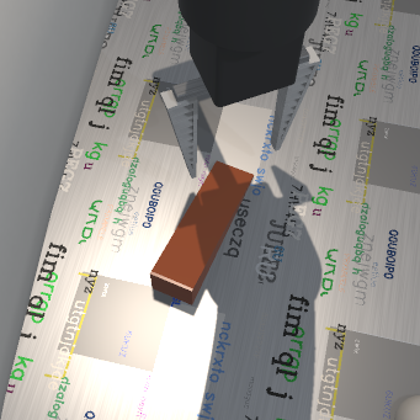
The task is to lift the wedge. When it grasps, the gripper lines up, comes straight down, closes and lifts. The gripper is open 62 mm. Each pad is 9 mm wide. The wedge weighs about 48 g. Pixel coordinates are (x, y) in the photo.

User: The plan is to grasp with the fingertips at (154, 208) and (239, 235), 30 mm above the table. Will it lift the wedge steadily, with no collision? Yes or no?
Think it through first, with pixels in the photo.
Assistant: Way in: clear.
Between the pads: nothing. They close 12 mm short of it.
Answer: No
